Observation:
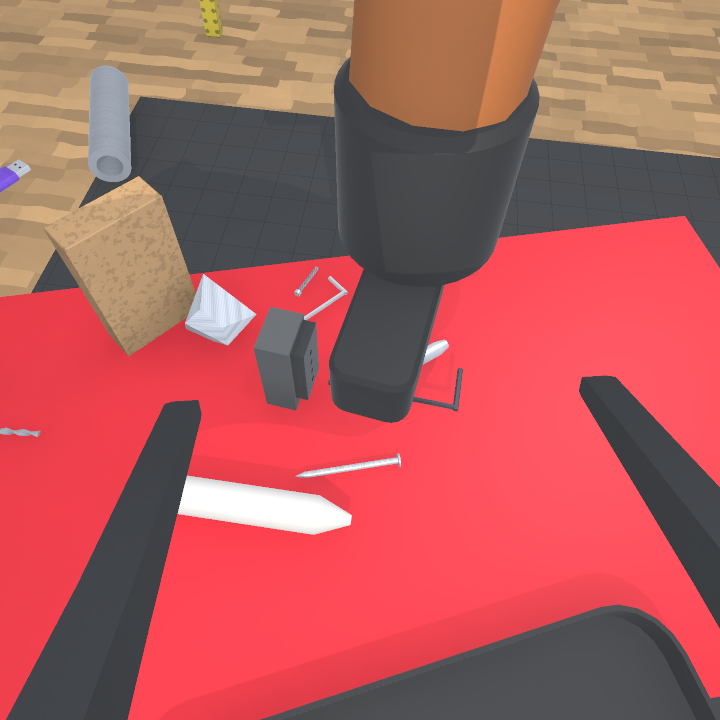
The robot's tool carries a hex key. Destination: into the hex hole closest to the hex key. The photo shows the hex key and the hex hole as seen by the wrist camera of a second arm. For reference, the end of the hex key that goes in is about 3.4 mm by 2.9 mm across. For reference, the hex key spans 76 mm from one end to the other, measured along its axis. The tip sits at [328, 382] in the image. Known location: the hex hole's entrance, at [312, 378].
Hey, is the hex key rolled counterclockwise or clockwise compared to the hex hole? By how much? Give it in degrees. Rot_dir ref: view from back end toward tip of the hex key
Can't tell exactly from this view: probably between 55° clockwise and 24° counterclockwise. A closer look or another angle would help.
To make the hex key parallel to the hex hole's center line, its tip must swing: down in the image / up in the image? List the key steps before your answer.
Tip at [328, 382]
50 mm back along its center line: [413, 399]
If it were straight, that would be at [413, 401]
The difference has a component of 2.7 px up in the image
At about 1.75 px/mm, that's 2.7 / 1.75 = 1.5 mm
Its back end leans asin(1.5 / 50) = 2° that way, so its tip points down in the image
Answer: Up
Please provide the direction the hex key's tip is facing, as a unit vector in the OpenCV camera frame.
[-0.98, -0.19, 0.06]
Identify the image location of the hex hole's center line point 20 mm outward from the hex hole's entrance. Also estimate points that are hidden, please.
[346, 386]
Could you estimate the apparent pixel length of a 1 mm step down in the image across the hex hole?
1.7
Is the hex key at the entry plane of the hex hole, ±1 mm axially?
No
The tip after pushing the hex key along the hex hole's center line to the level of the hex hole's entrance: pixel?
[312, 378]
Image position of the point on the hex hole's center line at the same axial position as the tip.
[328, 382]
